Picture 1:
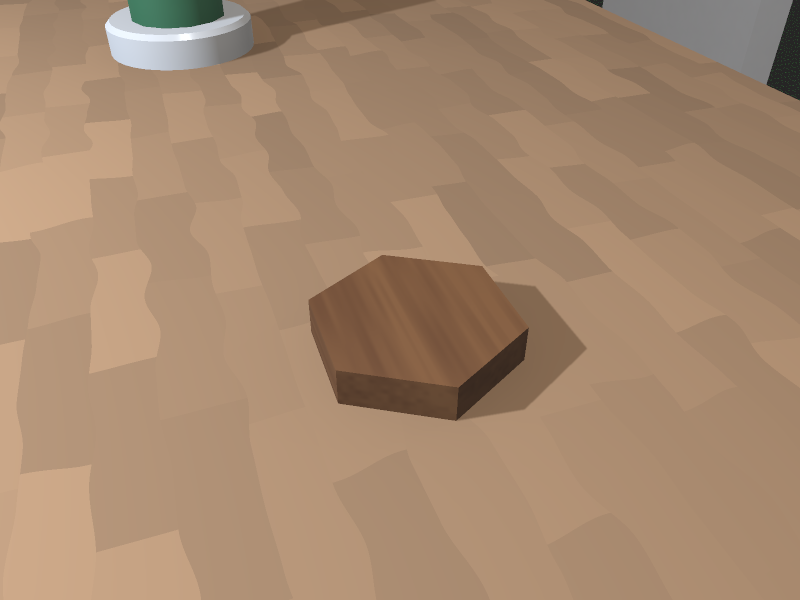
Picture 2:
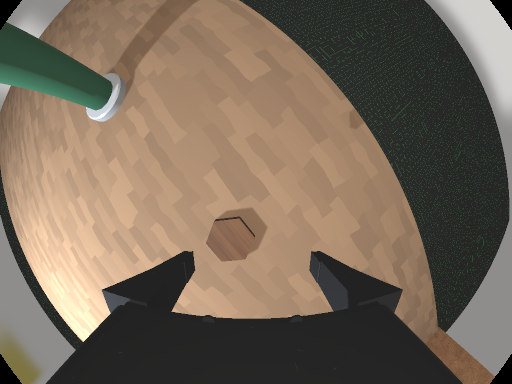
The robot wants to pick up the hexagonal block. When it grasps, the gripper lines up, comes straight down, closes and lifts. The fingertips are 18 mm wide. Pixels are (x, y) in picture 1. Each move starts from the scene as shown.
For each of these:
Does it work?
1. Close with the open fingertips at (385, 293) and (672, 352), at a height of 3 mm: No.
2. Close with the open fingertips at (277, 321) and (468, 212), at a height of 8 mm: No.
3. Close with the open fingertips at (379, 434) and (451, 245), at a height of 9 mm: Yes.
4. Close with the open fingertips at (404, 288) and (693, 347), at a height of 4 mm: No.
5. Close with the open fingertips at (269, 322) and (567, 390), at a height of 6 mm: Yes.
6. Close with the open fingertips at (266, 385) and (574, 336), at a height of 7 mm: Yes.
